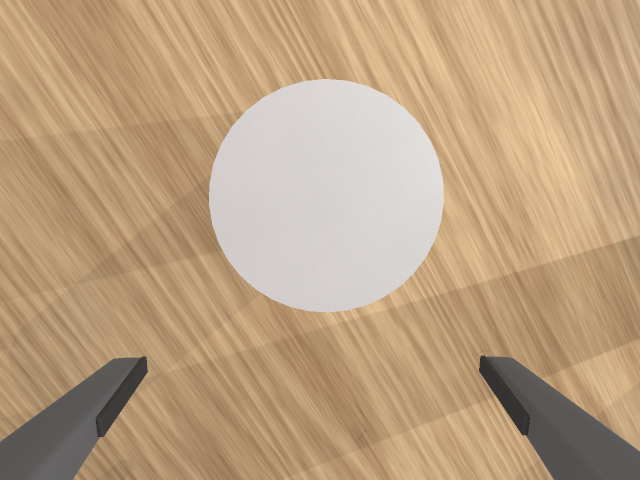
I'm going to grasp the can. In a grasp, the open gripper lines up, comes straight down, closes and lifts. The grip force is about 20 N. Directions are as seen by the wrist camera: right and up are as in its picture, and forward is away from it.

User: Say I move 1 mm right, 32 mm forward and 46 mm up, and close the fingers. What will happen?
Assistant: It's held firmly, and lifts cleanly.
